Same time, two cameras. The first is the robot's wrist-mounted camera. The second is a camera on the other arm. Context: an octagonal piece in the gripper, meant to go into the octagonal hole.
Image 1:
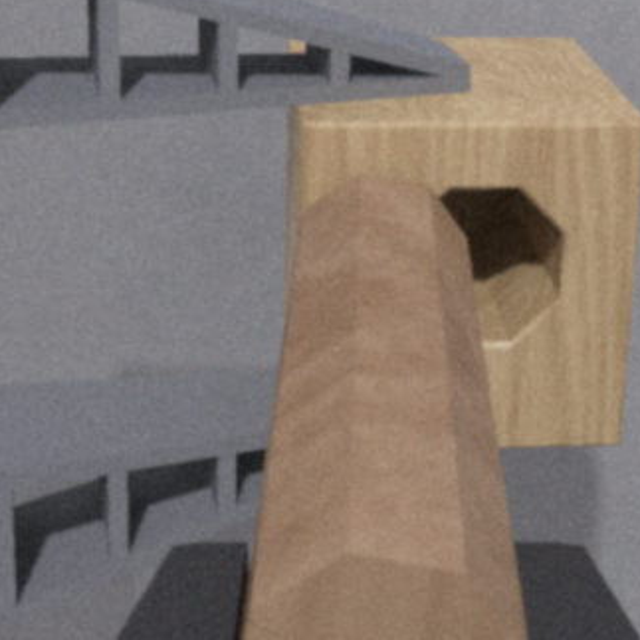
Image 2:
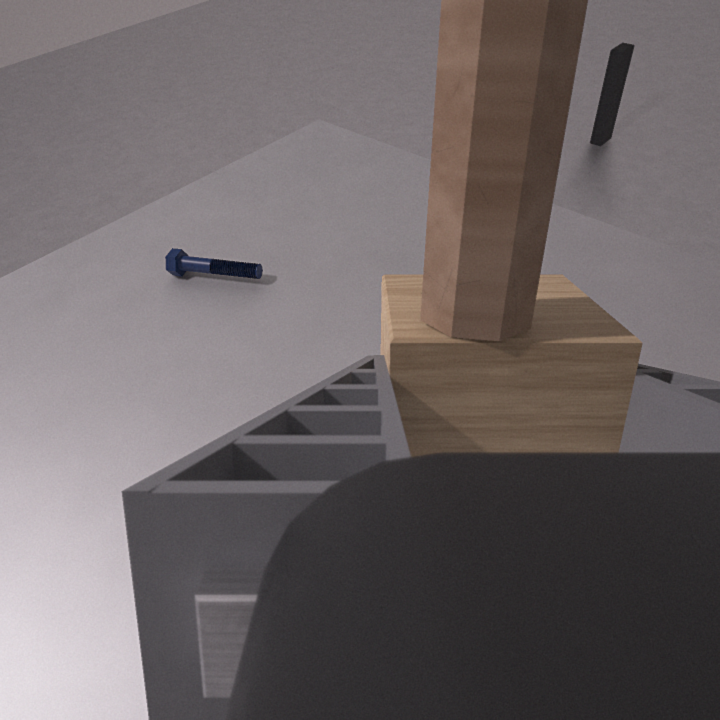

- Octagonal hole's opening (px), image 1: (481, 268)
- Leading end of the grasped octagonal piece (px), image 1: (379, 254)
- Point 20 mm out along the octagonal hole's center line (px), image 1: (503, 322)
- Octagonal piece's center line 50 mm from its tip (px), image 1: (379, 412)
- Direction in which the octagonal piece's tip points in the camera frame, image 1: [0.00, -0.26, 0.96]
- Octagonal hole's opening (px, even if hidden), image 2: (474, 299)
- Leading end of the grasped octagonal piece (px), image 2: (474, 315)
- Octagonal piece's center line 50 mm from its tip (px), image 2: (500, 98)
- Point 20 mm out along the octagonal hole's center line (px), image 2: (480, 228)
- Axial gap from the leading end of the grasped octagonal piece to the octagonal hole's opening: 1.5 mm
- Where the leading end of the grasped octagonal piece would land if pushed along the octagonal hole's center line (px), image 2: (474, 320)
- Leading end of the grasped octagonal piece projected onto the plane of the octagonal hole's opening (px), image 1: (378, 250)

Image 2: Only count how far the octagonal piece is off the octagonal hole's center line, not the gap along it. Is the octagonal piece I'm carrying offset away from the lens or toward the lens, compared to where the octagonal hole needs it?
It's offset toward the lens.

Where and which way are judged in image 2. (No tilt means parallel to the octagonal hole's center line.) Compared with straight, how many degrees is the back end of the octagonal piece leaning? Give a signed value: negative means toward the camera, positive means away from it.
-5°

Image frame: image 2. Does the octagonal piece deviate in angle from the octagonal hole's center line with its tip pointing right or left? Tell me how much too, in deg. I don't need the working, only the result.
Left, 2°

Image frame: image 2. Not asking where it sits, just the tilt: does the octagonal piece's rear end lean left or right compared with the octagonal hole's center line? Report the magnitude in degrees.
Right, 2°
